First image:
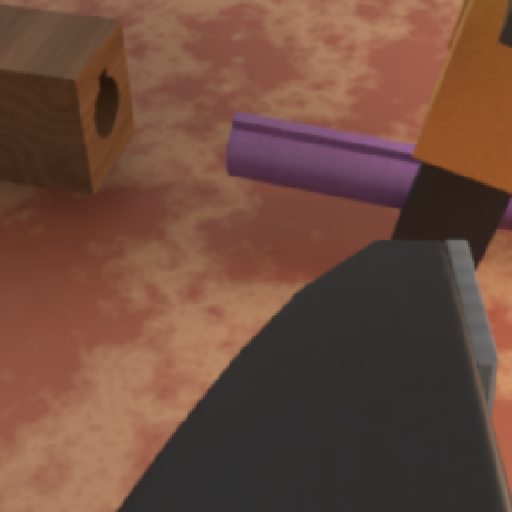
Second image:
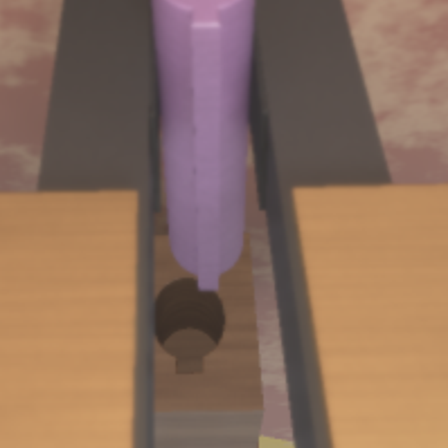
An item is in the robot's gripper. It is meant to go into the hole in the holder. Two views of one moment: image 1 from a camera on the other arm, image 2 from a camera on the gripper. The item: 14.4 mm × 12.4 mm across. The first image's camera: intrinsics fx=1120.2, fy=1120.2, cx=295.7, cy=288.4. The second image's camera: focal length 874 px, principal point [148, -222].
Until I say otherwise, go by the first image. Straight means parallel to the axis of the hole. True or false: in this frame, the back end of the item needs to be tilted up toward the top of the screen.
True

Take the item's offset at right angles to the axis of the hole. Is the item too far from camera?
No

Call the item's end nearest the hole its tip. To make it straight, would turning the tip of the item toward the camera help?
No
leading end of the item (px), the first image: [233, 147]
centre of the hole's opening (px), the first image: [107, 107]
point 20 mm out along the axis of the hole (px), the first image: [193, 120]
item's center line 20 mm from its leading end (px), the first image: [323, 164]
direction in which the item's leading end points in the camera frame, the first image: [-0.97, -0.20, 0.15]
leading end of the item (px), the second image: [206, 237]
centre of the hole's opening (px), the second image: [188, 317]
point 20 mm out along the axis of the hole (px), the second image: [186, 279]
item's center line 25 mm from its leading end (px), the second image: [205, 163]
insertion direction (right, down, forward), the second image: [0.04, 0.74, 0.67]
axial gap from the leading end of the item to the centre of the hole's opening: 30.1 mm
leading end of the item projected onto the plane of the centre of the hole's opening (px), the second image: [205, 298]
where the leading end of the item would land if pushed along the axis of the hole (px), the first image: [103, 128]

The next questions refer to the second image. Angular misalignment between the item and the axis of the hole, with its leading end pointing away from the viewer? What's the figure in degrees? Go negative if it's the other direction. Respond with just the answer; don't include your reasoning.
-3

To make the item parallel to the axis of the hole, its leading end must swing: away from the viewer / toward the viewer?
away
